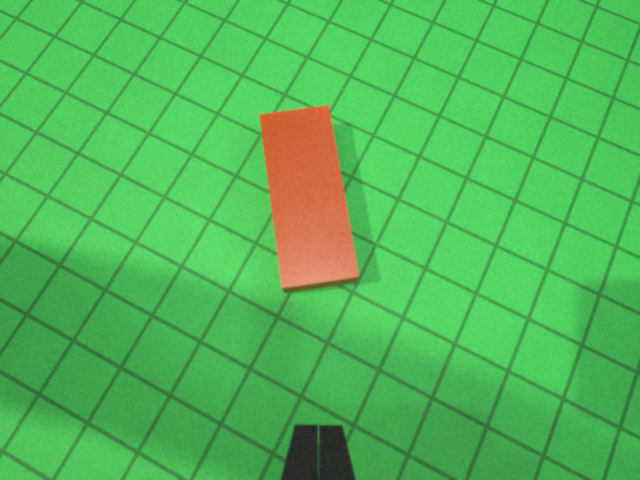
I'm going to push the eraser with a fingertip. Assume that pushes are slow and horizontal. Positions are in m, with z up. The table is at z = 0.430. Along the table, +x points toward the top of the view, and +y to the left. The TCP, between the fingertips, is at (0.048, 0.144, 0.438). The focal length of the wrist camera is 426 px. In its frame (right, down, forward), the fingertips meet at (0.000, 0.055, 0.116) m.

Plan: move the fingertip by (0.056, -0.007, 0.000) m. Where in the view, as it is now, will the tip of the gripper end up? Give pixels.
(341, 242)

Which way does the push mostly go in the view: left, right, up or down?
up

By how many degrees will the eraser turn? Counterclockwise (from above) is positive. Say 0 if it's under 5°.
7
